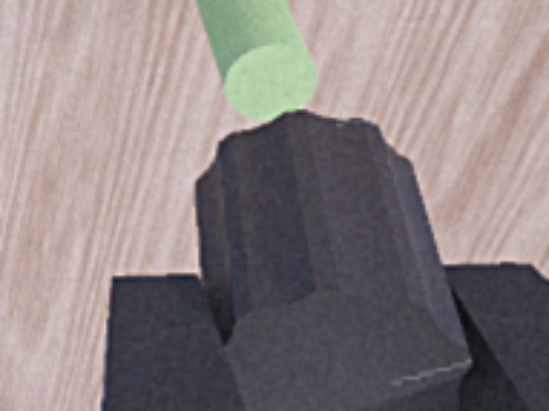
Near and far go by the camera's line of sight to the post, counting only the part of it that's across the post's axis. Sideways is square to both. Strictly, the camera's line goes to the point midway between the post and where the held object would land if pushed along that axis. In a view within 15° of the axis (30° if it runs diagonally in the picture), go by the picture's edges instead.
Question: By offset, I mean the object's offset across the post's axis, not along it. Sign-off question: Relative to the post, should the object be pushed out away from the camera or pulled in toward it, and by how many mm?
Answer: In toward the camera, 1.4 mm
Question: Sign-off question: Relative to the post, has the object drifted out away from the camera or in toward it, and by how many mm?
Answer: Out away from the camera, 1.4 mm
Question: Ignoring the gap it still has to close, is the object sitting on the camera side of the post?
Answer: No
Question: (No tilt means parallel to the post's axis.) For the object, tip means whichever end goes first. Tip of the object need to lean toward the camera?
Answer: No
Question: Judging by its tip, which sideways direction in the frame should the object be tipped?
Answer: Left
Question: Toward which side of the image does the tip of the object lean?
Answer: Right
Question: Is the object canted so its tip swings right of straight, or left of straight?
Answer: Right
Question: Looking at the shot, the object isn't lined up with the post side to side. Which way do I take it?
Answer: Right
